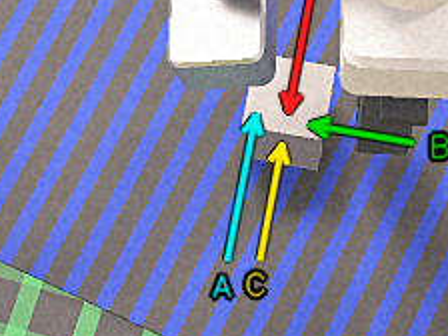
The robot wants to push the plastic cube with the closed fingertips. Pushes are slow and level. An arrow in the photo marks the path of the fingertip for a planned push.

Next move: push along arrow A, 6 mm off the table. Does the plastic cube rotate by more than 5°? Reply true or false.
true

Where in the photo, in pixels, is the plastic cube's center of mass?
(287, 112)

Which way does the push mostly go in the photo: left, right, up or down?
up

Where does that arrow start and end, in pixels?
From (227, 258) to (255, 116)
